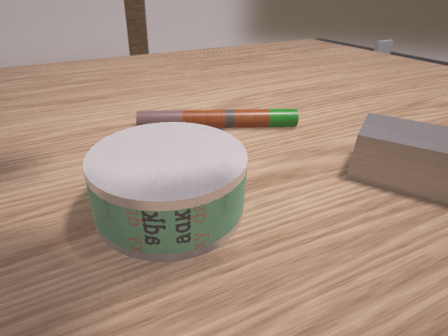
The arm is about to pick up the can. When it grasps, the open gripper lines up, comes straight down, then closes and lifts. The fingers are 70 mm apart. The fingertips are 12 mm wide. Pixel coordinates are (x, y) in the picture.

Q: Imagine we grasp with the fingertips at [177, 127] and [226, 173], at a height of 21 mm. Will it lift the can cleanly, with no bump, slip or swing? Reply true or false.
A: false
